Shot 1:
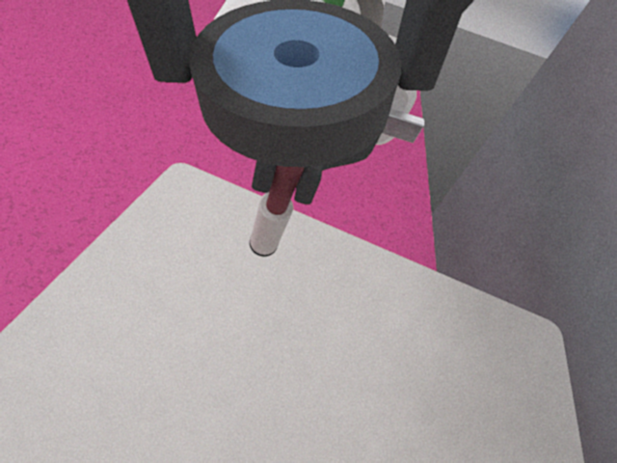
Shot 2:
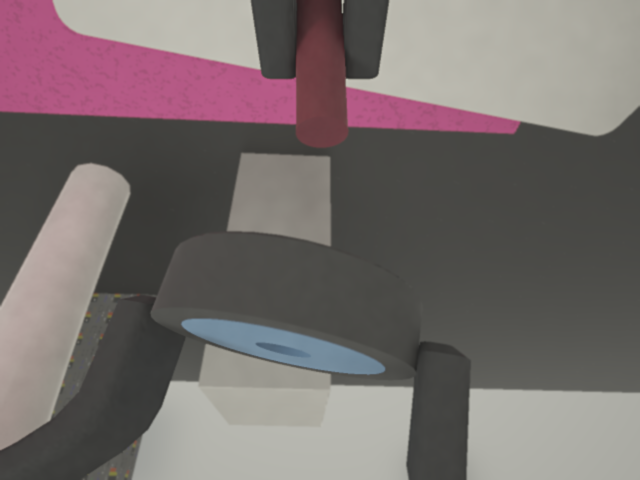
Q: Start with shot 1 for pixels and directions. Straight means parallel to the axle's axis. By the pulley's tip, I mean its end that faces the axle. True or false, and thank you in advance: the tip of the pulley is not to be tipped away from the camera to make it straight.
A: False

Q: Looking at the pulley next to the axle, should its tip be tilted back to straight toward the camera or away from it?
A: Its tip should be tilted back away from the camera.

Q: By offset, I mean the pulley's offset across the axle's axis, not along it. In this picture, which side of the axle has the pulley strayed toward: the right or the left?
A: It has strayed toward the left.

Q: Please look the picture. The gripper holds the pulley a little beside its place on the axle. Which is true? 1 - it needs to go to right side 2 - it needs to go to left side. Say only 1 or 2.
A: 1

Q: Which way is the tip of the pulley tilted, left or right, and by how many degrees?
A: Right, 13 degrees

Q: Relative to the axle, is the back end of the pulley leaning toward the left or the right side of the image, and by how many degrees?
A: Toward the left side, 13 degrees

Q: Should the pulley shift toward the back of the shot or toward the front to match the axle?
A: Toward the back
